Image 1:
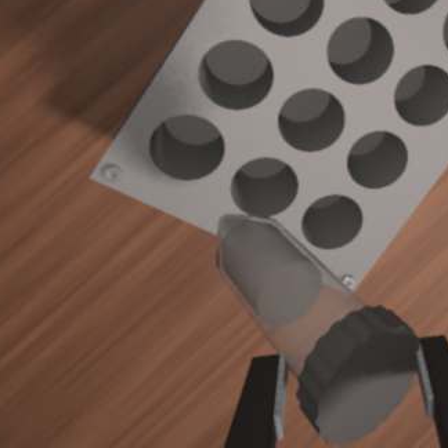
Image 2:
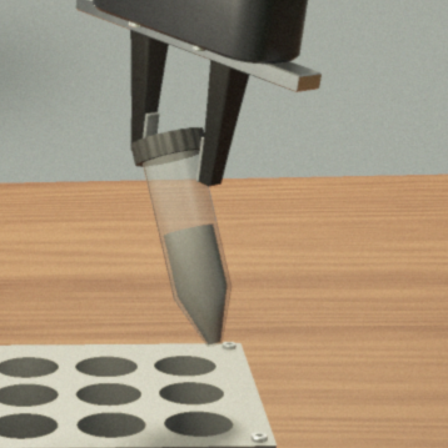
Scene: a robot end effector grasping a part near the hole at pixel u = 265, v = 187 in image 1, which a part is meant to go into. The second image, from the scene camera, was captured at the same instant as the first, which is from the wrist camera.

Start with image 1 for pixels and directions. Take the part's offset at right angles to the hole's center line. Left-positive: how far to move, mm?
-13.4 mm

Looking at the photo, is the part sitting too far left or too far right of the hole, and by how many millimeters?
Too far left, 13.4 mm

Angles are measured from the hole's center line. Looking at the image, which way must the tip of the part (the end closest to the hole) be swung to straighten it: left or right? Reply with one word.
right

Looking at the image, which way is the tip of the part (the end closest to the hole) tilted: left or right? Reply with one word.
left
